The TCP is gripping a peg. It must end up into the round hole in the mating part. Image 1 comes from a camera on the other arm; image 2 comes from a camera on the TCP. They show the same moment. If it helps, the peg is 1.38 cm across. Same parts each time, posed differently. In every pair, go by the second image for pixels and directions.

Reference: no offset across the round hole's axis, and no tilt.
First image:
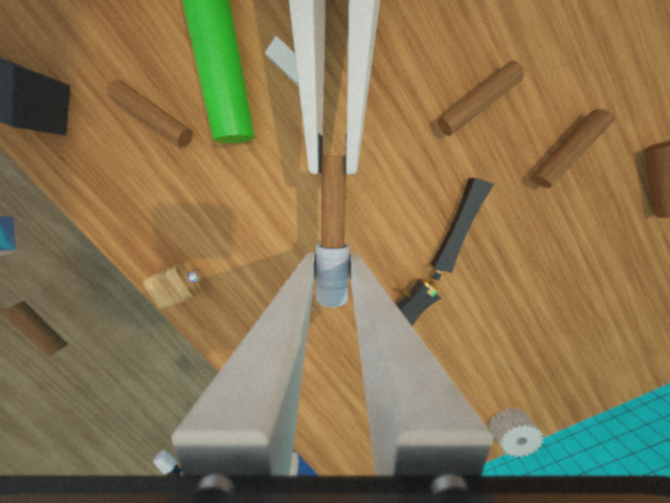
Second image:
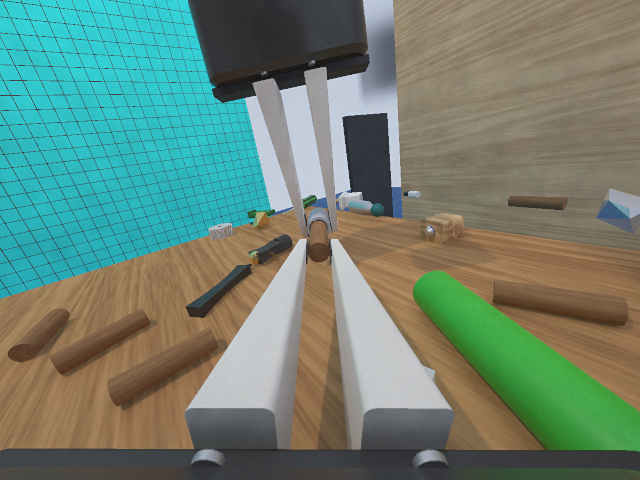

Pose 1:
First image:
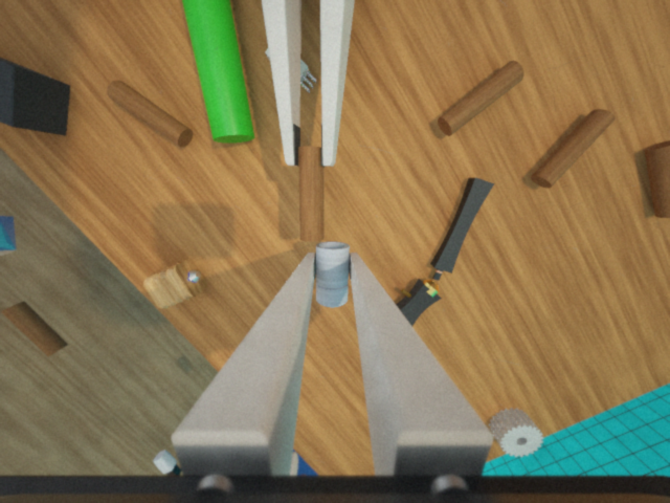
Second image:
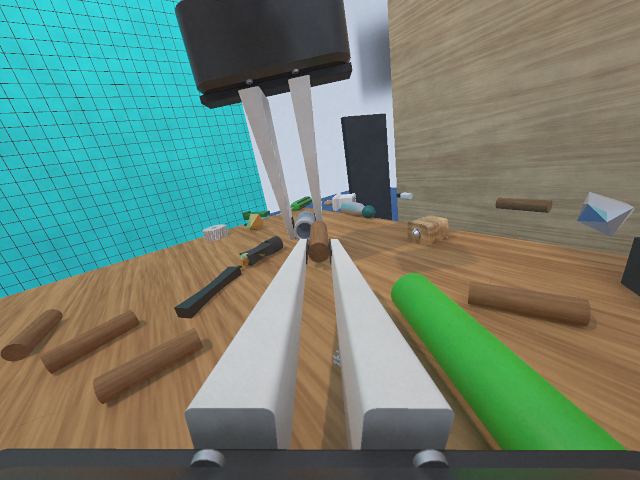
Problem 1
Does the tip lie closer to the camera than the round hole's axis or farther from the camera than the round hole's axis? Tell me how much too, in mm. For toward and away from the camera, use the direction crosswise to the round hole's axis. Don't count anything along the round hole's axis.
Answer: closer, 4.8 mm
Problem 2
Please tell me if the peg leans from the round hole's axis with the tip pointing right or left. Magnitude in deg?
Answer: 0.0 degrees
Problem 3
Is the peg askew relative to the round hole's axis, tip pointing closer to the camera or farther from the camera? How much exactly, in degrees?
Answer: 0.0 degrees
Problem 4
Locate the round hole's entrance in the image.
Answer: (305,231)

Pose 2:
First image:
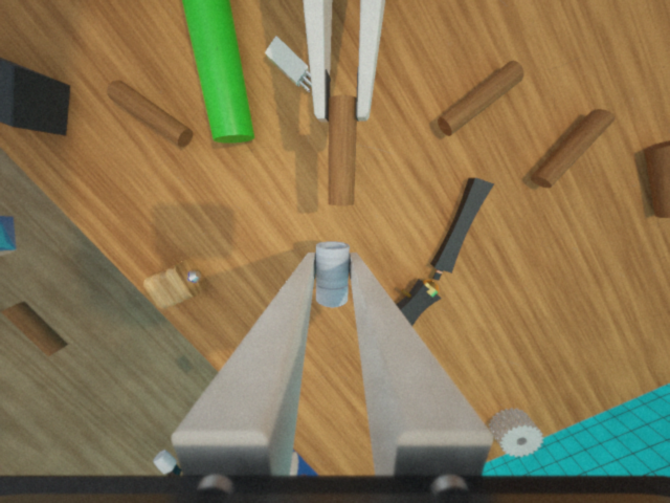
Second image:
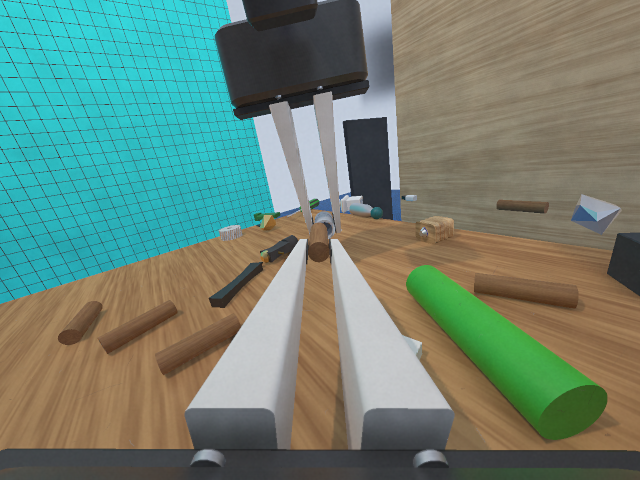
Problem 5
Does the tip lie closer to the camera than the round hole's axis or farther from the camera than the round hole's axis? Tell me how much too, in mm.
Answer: closer, 7.8 mm
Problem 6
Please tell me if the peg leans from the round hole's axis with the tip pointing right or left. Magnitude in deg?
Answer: 0.0 degrees
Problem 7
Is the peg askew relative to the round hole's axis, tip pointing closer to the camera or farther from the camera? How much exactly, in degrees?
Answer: farther, 1.5 degrees
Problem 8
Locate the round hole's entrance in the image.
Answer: (324,230)

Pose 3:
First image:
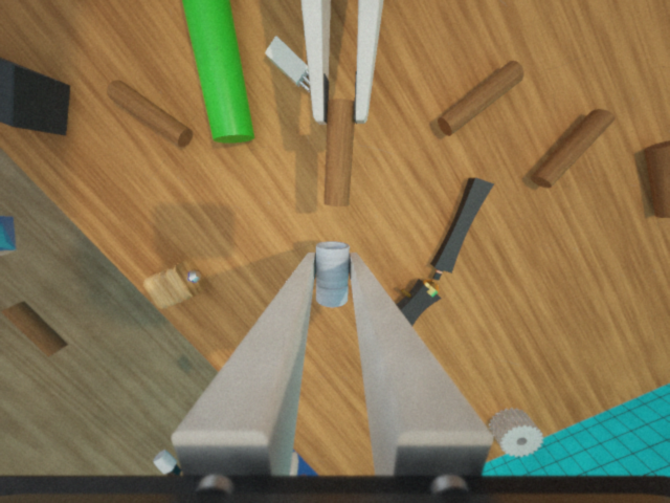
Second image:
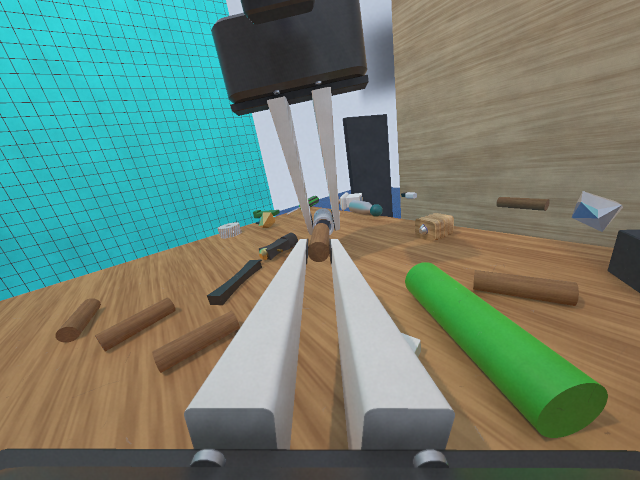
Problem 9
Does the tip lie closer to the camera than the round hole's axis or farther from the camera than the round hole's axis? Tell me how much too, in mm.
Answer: closer, 4.4 mm
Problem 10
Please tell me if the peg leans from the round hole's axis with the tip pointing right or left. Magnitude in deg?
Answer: right, 2.5 degrees
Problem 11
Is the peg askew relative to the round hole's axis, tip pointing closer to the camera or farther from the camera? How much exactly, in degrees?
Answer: farther, 3.0 degrees
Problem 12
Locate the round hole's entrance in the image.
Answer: (323,227)
